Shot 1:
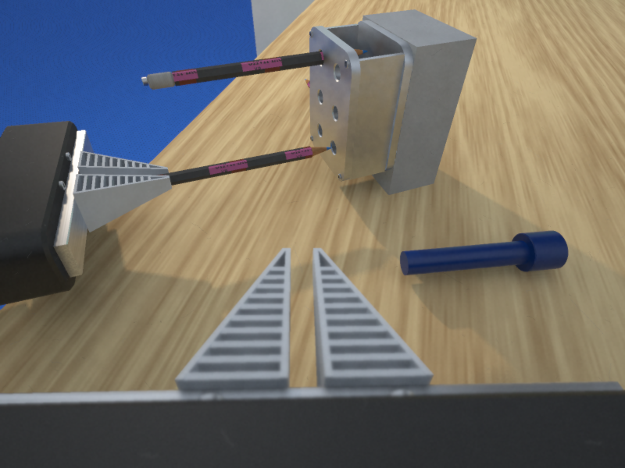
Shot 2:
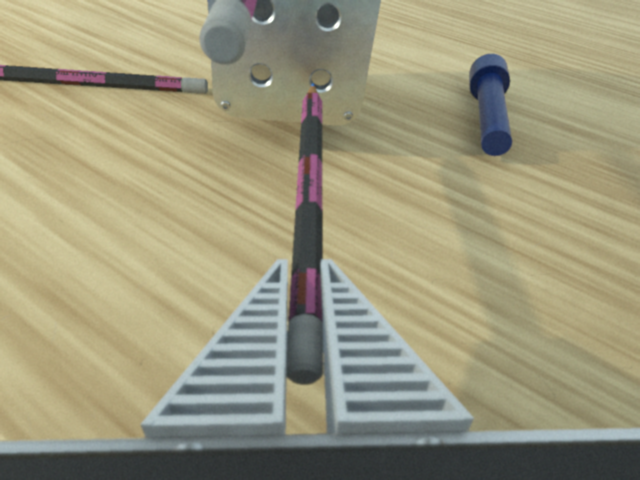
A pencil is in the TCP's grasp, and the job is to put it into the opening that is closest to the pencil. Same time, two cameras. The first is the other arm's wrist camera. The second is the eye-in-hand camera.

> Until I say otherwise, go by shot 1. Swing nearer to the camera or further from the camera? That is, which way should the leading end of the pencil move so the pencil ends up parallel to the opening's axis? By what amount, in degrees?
Further, 1 degree

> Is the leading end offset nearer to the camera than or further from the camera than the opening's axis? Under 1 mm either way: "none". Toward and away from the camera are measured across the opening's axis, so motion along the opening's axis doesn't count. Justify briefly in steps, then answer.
Shot 1: leading end at (331, 147), opening at (333, 147)
Shot 2: leading end at (312, 84), opening at (320, 80)
Let g be the gap along the axis, d the offset away from shot 1's camera, and s the offset downward in shot 1
s ≈ -0.3 mm
In shot 1 it looks 1.5 mm out along the axis: 0.93 g + 0.36 d = 1.5
In shot 2 it looks -3.6 mm across the axis (right is positive): -0.91 d + 0.42 s = -3.6
Solving: g = 0.1 mm, d = 3.8 mm
So: Further

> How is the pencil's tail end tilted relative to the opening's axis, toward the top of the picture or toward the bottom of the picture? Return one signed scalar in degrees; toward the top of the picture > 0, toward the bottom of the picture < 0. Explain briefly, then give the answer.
Leading end at (331, 147)
50 mm back along its center line: (263, 161)
If it were straight, that would be at (264, 162)
The difference has a component of 1.1 px toward the top of the picture
At about 1.49 px/mm, that's 1.1 / 1.49 = 0.7 mm
Its tail end leans asin(0.7 / 50) = 1° that way, so its leading end points toward the bottom of the picture
So: 1
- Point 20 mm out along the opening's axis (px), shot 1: (307, 153)
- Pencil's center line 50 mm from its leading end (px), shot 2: (311, 145)
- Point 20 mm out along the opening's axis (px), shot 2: (322, 102)
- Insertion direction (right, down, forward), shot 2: [-0.02, -0.69, 0.72]
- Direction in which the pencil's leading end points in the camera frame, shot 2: [0.01, -0.69, 0.73]
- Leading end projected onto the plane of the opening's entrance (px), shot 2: (312, 84)
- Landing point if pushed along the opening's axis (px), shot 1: (331, 147)
